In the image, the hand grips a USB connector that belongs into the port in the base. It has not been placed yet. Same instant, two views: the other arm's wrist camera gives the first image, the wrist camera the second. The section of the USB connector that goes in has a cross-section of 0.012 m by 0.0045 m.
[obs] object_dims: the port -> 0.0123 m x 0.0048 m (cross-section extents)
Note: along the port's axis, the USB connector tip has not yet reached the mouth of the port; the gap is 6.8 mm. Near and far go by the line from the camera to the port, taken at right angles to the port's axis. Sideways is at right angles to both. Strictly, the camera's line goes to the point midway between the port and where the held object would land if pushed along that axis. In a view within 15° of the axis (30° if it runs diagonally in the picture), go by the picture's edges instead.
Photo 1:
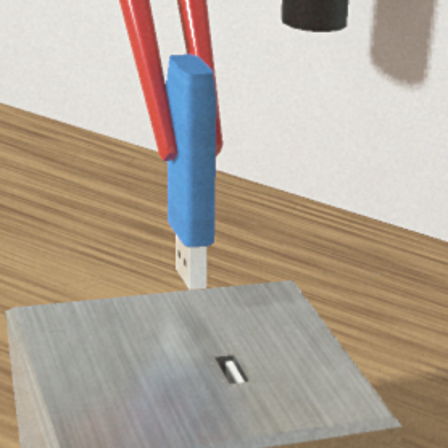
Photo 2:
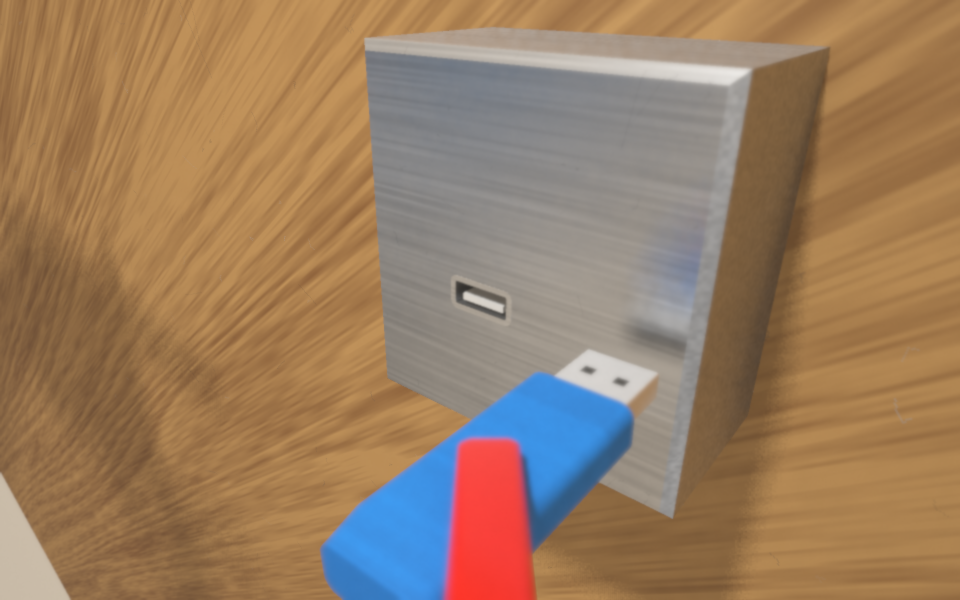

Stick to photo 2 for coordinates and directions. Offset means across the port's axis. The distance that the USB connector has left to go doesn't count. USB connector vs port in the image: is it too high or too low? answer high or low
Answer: low

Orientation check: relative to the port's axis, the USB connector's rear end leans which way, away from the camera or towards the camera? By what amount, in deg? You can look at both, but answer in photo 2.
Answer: 0.0°

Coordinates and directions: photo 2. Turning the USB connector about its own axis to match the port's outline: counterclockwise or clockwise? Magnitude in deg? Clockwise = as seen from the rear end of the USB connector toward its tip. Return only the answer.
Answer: Clockwise, 1.4°

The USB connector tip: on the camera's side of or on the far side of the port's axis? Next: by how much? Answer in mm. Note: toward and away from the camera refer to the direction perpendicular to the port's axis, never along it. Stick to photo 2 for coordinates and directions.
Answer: Camera's side, 23.5 mm

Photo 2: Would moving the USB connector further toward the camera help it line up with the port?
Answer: No
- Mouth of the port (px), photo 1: [231, 369]
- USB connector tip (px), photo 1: [191, 278]
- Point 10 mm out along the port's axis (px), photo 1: [232, 331]
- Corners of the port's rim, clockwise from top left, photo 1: [214, 357], [233, 354], [249, 381], [229, 384]
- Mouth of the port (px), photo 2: [480, 300]
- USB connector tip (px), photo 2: [621, 372]
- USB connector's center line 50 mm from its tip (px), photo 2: [385, 583]
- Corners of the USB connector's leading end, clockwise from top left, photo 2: [588, 348], [659, 372], [656, 398], [586, 372]
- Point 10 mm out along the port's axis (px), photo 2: [445, 319]
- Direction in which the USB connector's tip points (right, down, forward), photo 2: [0.62, -0.34, 0.70]
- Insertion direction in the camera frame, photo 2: [0.63, -0.34, 0.70]
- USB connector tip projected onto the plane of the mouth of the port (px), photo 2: [641, 354]
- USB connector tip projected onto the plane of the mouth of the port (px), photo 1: [191, 303]
